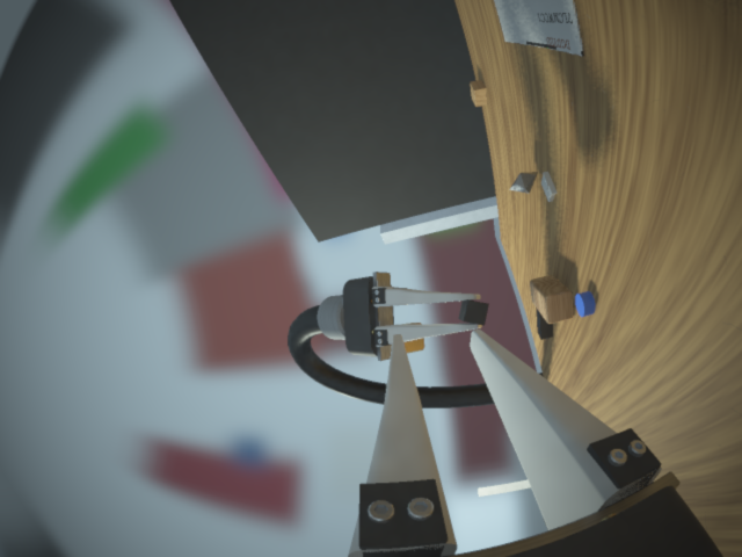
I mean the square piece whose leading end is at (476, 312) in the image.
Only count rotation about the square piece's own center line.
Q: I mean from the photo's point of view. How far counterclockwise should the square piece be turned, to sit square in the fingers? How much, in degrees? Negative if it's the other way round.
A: +15
